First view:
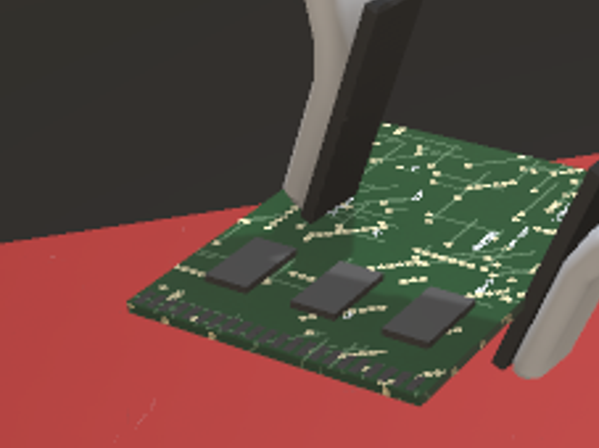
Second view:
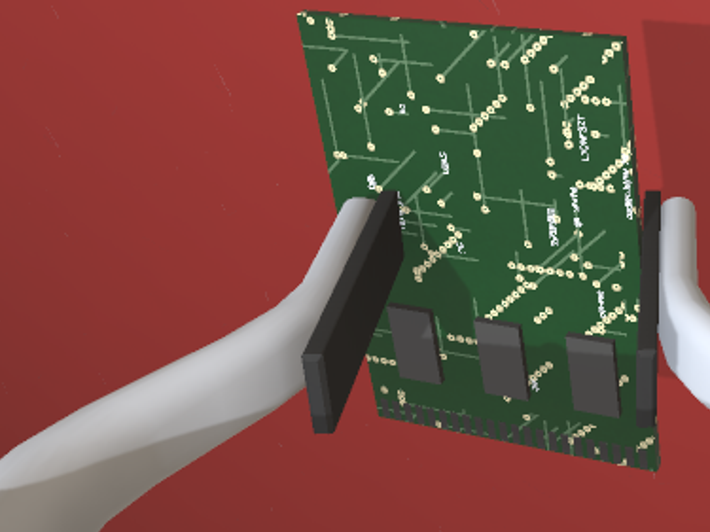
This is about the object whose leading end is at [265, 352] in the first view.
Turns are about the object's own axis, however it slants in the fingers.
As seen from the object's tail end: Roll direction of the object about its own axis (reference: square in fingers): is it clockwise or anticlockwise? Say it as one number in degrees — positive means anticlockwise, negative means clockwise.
-19
